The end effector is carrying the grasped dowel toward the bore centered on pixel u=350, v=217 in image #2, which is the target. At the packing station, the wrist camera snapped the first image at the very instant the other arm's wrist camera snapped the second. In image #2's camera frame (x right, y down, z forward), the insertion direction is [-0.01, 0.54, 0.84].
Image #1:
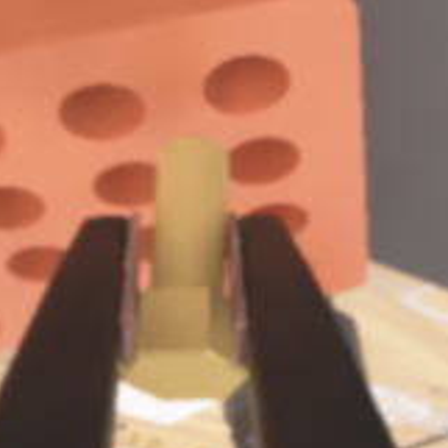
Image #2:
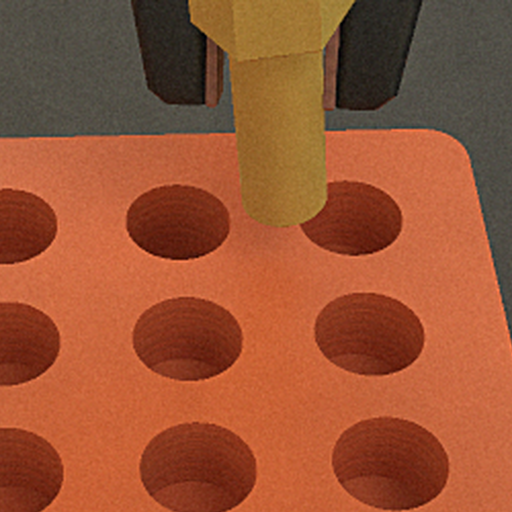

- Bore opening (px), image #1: x=246, y=86
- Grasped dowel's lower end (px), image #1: x=193, y=150
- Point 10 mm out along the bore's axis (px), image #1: x=256, y=144
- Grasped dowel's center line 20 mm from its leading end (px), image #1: x=187, y=277
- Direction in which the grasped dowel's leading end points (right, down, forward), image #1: [0.03, -0.85, 0.53]
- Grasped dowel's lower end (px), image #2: x=284, y=205
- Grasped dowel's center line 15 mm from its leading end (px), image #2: x=278, y=96
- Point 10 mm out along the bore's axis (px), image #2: x=361, y=150
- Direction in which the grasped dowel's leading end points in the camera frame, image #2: [0.13, 0.55, 0.83]
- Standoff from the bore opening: 6.0 mm
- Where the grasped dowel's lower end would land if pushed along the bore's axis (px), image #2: x=280, y=244
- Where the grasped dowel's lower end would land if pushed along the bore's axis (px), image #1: x=189, y=116
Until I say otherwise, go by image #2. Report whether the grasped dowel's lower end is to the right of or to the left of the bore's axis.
Left
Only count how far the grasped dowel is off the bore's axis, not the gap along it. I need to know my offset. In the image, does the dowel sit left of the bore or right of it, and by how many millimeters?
Left of it, 7.5 mm
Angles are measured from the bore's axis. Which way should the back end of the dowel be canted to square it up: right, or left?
It should be canted right.
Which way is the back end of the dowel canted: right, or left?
It's canted left.
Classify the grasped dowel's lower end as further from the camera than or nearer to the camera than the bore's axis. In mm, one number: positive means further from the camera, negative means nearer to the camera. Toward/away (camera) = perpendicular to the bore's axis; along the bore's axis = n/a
-5.7
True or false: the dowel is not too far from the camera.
True
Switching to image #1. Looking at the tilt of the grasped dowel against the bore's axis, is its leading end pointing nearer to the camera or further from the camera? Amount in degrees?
Further, 1 degree
